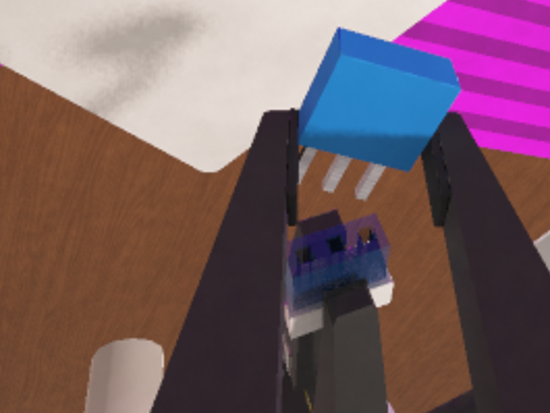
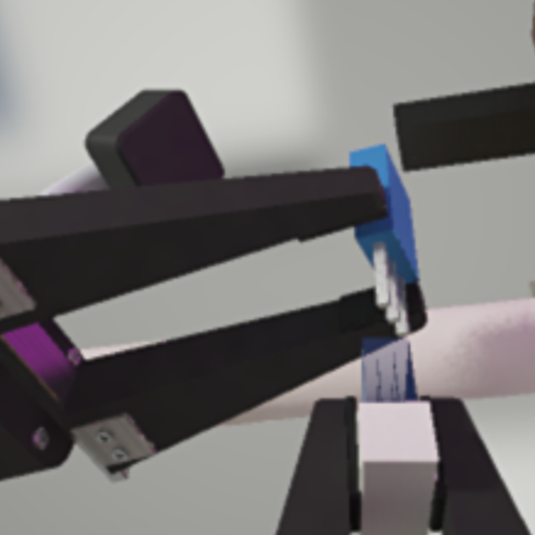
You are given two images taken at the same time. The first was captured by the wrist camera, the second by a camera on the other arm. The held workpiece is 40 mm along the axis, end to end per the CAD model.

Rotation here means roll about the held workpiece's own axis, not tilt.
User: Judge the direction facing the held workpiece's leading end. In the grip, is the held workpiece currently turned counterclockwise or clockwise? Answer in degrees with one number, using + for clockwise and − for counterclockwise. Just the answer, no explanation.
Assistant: +1.0
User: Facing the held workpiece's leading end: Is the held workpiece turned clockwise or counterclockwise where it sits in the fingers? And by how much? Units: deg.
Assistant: clockwise, 1.0°
